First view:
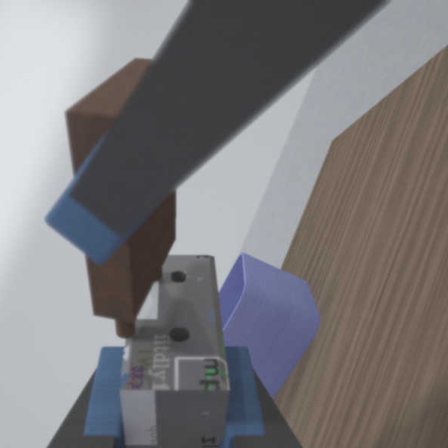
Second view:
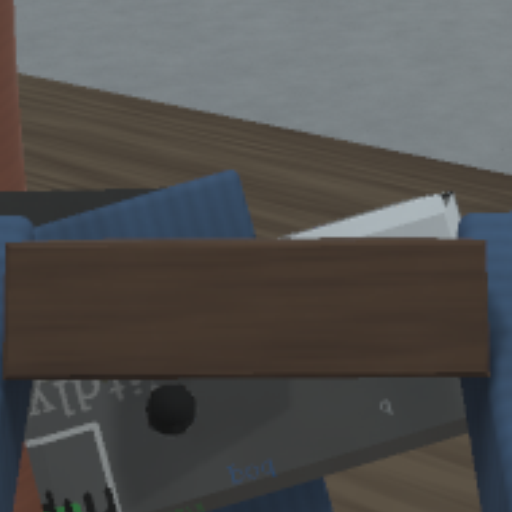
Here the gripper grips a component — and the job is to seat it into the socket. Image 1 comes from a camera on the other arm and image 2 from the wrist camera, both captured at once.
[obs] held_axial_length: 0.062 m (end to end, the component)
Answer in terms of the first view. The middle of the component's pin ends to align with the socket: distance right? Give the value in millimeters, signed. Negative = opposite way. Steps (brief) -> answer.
Leading end at [140, 303], socket at [179, 303]
Gap along the axis ≈ 0.1 mm
Pushed straight in, it lands at [140, 304]
Its miss has a component of 38.2 px left
Scale that way ≈ 3.47 px/mm
Offset = 38.2 / 3.47 = 11.0 mm
So: +11.0
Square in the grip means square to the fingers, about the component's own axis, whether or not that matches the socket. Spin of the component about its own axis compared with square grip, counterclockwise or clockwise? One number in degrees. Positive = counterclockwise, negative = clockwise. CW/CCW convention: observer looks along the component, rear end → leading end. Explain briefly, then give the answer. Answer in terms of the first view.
Across its leading end, its midline runs from [132, 302] to [149, 305]
Square in the fingers, that would run from [132, 302] to [149, 305]
So it's rolled about 0°
So: 0
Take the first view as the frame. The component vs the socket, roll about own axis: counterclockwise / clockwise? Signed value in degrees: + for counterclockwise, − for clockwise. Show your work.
Across its leading end, its midline runs from [132, 302] to [149, 305]
Matched to the socket, that would run from [132, 303] to [149, 303]
So it's rolled about 16° clockwise
So: -16
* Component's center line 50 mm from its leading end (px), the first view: [131, 136]
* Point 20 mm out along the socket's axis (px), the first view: [179, 246]
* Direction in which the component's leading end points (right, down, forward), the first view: [0.00, 0.79, 0.62]
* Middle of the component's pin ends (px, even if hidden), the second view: [246, 284]
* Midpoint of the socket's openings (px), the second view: [276, 378]
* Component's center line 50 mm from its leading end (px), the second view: [246, 303]
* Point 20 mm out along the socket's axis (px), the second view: [279, 395]
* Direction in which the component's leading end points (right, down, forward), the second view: [-0.01, 0.17, 0.99]
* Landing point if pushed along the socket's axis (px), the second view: [246, 284]
